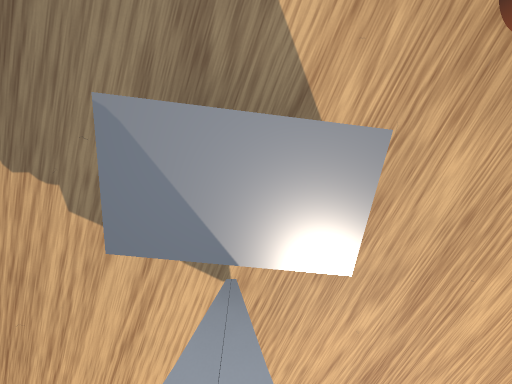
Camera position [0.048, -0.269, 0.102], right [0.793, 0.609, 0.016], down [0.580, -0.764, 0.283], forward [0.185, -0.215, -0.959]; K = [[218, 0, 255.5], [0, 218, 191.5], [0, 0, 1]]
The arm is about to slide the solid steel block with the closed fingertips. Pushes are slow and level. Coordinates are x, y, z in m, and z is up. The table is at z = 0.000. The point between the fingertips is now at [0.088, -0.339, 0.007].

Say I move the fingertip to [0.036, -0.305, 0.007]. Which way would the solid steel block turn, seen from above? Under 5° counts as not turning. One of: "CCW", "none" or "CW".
CW
